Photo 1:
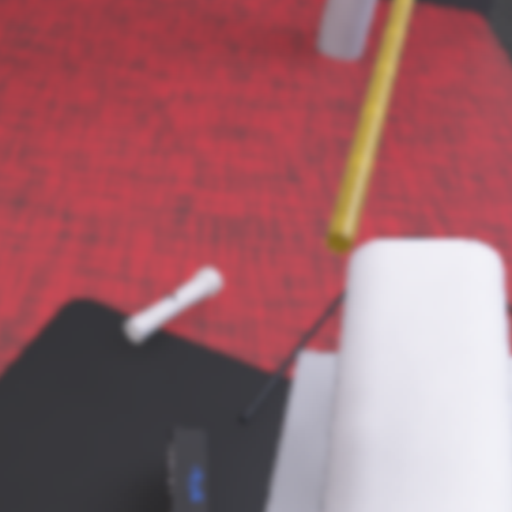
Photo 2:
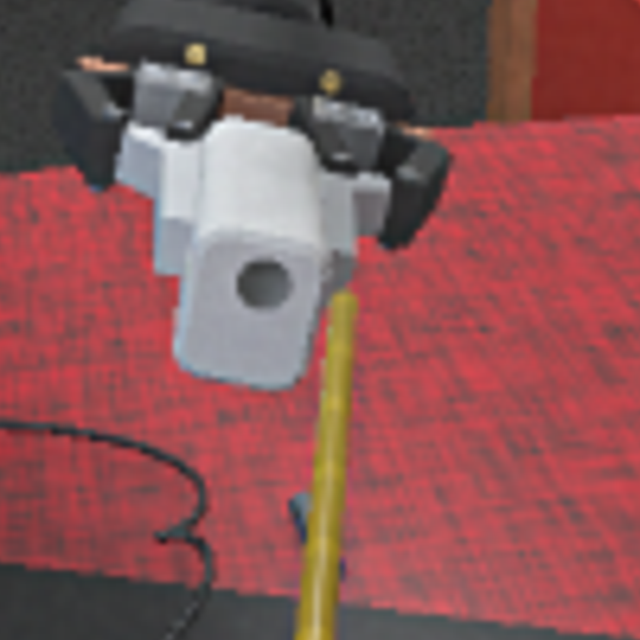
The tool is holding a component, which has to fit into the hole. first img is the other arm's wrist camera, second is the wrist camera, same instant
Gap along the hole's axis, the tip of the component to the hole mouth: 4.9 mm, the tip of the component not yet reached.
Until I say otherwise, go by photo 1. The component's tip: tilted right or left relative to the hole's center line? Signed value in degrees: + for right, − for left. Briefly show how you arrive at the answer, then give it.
Tip at [339, 243]
50 mm back along its center line: [378, 94]
If it were straight, that would be at [360, 81]
The difference has a component of 18.9 px right
At about 4.72 px/mm, that's 18.9 / 4.72 = 4.0 mm
Its tail end leans asin(4.0 / 50) = 5° that way, so its tip points left
Answer: -5
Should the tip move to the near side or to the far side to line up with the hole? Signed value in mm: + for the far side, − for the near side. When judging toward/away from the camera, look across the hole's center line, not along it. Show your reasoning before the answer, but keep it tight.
Photo 1: tip at [339, 243], hole at [419, 273]
Photo 2: tip at [343, 303], hole at [264, 285]
Let g be the gap along the axis, d the offset away from photo 1's camera, and s the offset to the right in photo 1
s ≈ -13.5 mm
In photo 1 it looks 4.6 mm out along the axis: 0.71 g - 0.71 d - 0.05 s = 4.6
In photo 2 it looks 3.2 mm out along the axis: 0.36 g + 0.92 d - 0.15 s = 3.2
Solving: g = 4.9 mm, d = -0.6 mm
Answer: 0.6
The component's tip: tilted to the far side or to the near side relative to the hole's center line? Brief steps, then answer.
Tip at [339, 243]
50 mm back along its center line: [378, 94]
If it were straight, that would be at [360, 81]
The difference has a component of 11.8 px to the far side
At about 3.95 px/mm, that's 11.8 / 3.95 = 3.0 mm
Its tail end leans asin(3.0 / 50) = 3° that way, so its tip points to the near side
Answer: near side
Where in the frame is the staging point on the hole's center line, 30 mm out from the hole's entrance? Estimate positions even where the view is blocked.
[421, 160]
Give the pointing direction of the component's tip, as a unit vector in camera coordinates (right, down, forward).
[-0.10, 0.49, -0.87]
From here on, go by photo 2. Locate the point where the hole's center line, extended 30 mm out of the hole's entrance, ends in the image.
[266, 356]
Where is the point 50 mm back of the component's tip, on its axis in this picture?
[331, 451]
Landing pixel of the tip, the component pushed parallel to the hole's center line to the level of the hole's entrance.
[342, 292]
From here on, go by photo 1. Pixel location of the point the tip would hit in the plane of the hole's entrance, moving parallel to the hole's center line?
[336, 264]
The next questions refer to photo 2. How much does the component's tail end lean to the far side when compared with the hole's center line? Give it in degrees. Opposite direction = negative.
2
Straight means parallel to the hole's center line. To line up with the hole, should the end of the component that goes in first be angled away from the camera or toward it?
away
